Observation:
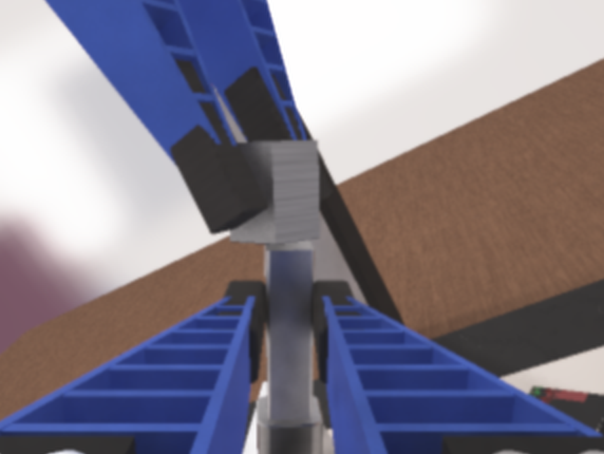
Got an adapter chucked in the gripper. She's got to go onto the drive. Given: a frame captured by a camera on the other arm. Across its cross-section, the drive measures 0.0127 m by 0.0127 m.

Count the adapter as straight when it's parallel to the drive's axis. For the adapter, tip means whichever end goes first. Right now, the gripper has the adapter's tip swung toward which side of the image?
Right
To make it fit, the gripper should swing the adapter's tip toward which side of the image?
Left
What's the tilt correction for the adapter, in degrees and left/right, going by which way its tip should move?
2° left
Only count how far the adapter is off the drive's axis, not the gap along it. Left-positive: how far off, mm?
4 mm
